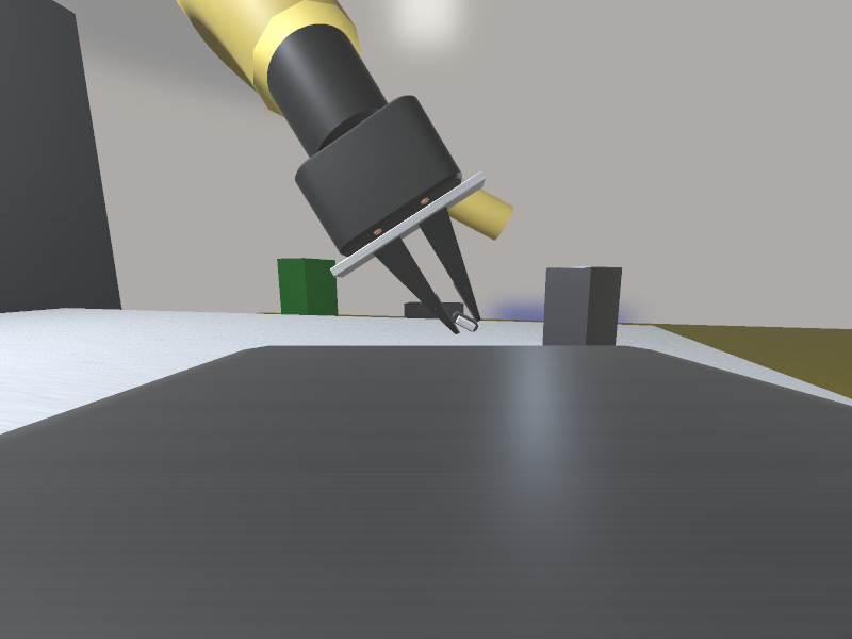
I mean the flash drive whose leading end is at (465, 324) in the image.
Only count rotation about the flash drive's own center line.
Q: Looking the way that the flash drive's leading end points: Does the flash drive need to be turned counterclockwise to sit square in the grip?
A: yes
